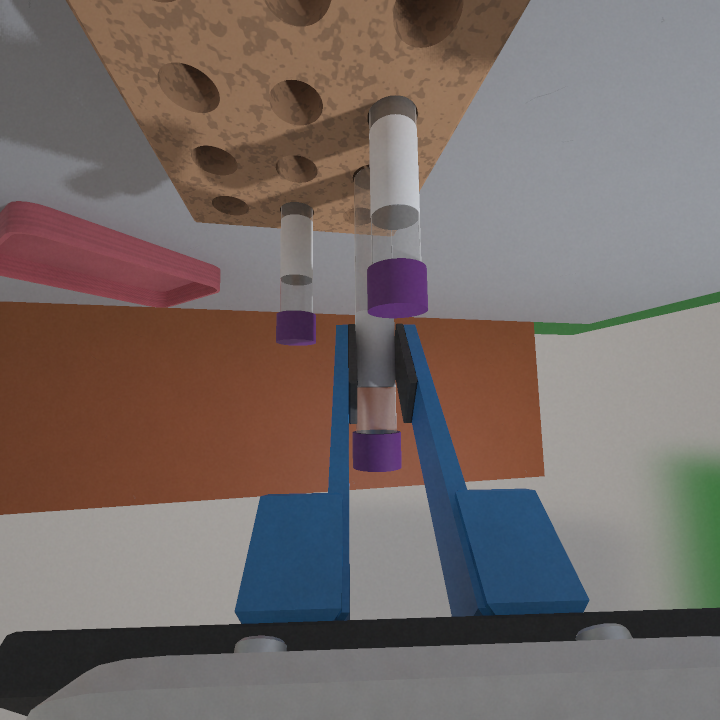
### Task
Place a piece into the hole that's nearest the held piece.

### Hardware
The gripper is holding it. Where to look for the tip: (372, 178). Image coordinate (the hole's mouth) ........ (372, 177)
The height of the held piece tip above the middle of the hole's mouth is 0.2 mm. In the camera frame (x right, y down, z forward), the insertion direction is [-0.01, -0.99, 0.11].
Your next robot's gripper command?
It's lined up and straight, so guide it straight in.
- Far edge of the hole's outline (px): (372, 189)
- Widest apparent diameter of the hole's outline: 40 px
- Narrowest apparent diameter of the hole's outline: 25 px
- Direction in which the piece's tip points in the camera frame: [-0.01, -0.99, 0.11]
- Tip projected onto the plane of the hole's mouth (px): (372, 177)
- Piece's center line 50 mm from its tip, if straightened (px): (374, 325)
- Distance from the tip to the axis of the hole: 0.1 mm
